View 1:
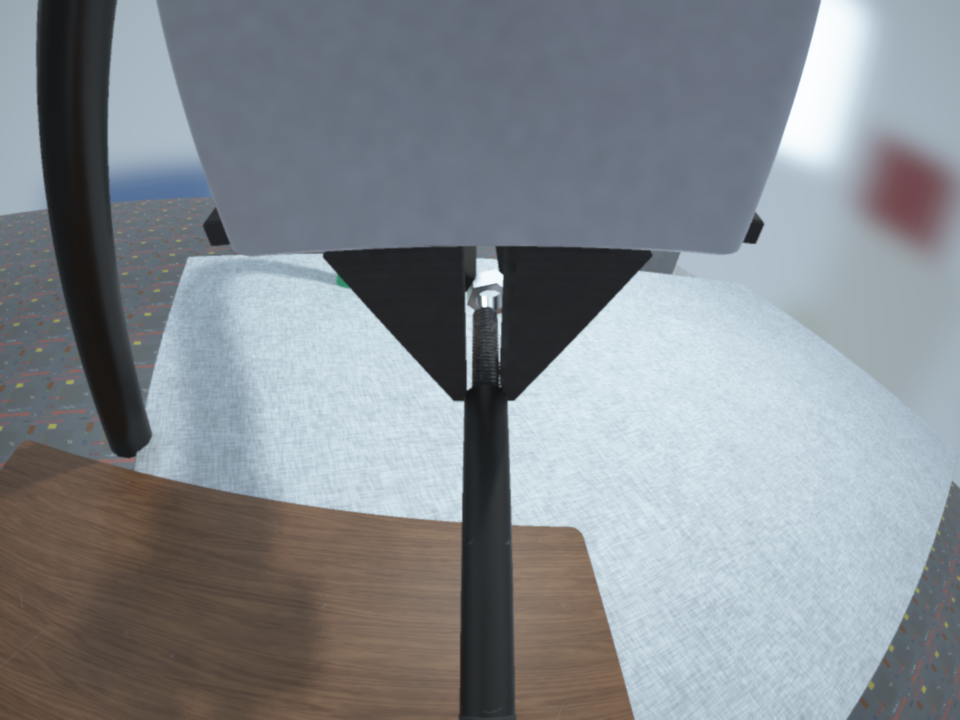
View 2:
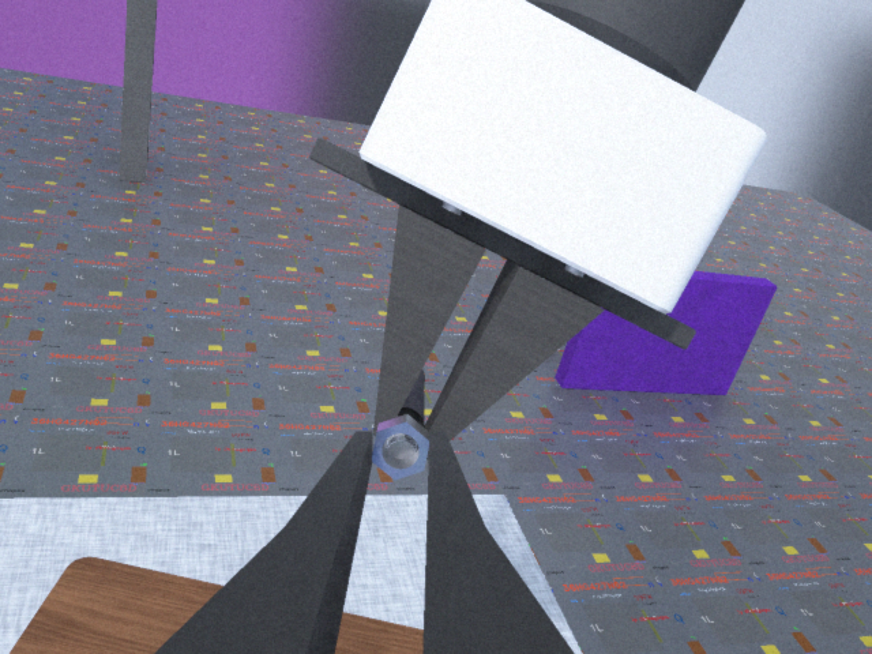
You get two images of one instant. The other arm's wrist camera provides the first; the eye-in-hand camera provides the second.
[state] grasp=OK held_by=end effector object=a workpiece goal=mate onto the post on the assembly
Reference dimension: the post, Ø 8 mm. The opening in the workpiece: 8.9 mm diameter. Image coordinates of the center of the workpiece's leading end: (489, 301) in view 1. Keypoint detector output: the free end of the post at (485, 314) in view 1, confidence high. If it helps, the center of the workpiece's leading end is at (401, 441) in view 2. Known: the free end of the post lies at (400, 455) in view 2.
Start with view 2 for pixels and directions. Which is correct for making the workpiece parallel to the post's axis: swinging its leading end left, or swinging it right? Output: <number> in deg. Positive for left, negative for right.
1
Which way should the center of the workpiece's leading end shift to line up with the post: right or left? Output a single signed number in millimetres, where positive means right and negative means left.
-0.4
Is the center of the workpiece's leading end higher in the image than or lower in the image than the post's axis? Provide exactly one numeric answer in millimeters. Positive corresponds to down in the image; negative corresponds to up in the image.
-4.0
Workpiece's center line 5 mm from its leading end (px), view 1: (489, 290)
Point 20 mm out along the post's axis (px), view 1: (484, 271)
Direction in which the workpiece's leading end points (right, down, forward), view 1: [0.02, 0.76, -0.65]
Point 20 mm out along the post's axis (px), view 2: (398, 479)
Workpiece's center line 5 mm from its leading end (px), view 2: (400, 448)
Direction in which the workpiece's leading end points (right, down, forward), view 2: [0.00, -0.18, 0.98]
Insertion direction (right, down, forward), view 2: [-0.01, -0.10, 0.99]
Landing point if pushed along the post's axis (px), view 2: (402, 439)
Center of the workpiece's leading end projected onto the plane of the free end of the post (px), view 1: (490, 306)
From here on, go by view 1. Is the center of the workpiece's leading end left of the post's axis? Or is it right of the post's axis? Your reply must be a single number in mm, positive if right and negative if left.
1.6
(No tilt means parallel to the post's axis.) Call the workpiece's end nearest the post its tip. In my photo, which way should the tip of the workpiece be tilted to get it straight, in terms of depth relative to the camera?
Away from the camera
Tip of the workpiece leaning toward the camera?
Yes
